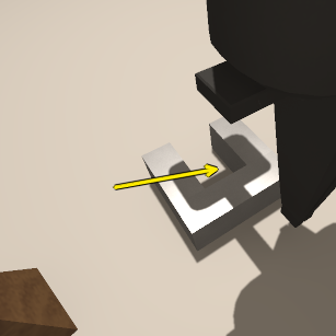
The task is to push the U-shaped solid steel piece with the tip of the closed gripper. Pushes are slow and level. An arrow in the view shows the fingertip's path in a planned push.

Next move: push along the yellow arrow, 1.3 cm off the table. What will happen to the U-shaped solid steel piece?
It slides, and turns clockwise by about 15° (seen from above).
